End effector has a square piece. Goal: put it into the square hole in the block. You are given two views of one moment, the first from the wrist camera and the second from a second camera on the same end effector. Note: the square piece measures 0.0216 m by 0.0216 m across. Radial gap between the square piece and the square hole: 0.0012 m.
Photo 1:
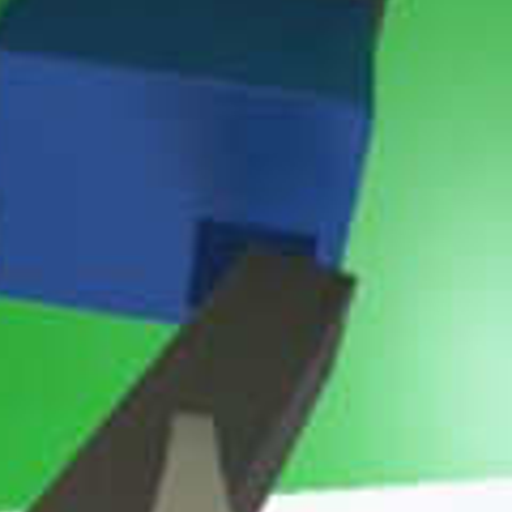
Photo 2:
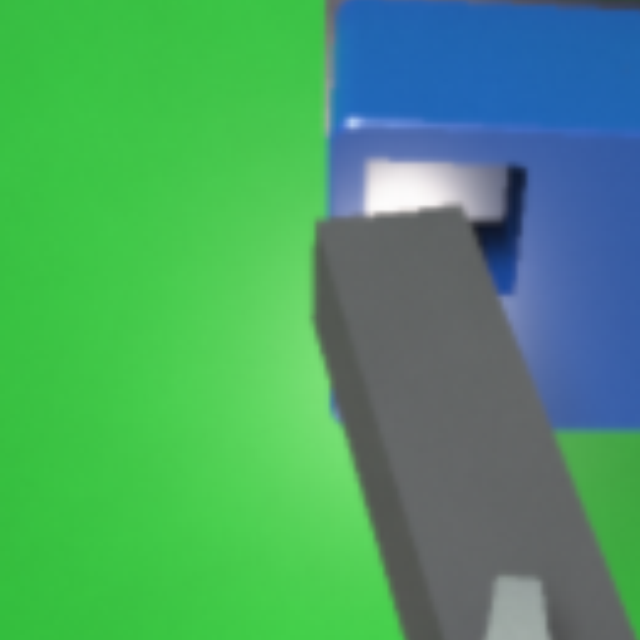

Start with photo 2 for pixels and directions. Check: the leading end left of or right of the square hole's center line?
left
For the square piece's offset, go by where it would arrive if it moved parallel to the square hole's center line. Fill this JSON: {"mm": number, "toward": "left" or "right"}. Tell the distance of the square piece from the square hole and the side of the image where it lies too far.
{"mm": 9, "toward": "left"}
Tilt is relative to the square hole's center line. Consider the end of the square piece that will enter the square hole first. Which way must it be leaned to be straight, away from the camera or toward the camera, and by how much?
Away from the camera, 15°
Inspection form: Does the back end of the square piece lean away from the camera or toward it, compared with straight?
The back end leans 15° away from the camera.
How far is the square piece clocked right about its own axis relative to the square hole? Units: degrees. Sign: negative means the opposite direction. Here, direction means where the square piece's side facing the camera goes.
+1
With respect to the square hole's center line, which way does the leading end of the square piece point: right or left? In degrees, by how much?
left, 13°
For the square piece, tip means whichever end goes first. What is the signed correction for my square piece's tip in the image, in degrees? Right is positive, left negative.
13°
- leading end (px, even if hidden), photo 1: (293, 306)
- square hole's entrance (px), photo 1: (249, 272)
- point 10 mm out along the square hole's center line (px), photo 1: (244, 305)
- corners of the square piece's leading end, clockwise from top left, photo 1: (254, 244), (356, 276), (332, 367), (235, 334)
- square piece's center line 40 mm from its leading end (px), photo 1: (227, 407)
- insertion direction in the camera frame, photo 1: [0.12, -0.62, 0.77]
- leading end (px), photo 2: (383, 260)
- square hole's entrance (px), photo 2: (444, 231)
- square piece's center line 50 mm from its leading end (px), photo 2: (480, 543)
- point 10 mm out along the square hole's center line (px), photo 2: (447, 267)
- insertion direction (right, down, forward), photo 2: [-0.10, -0.64, 0.76]
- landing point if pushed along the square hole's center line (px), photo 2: (383, 230)
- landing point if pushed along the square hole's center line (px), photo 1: (296, 279)
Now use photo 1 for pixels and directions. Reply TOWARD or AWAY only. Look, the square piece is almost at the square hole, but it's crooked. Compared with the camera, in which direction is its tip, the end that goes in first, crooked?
AWAY
